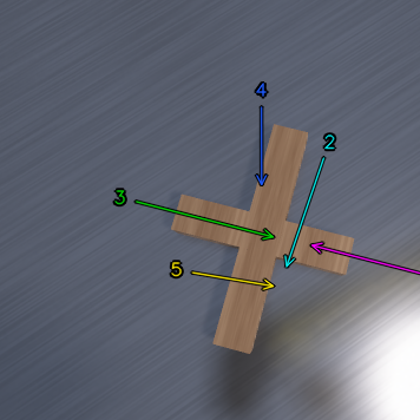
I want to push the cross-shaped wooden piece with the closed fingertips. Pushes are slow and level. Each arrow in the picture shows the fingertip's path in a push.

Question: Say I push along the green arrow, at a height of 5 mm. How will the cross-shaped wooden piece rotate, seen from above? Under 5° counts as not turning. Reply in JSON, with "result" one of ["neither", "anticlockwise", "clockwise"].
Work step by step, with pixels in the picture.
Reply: The push goes from [136, 201] to [272, 236].
In the picture, it goes mostly right.
The center of mass is at [263, 235].
The push's line passes through the center of mass.
Pushing right, through the center of mass, slides it with almost no turn.
Answer: {"result": "neither"}
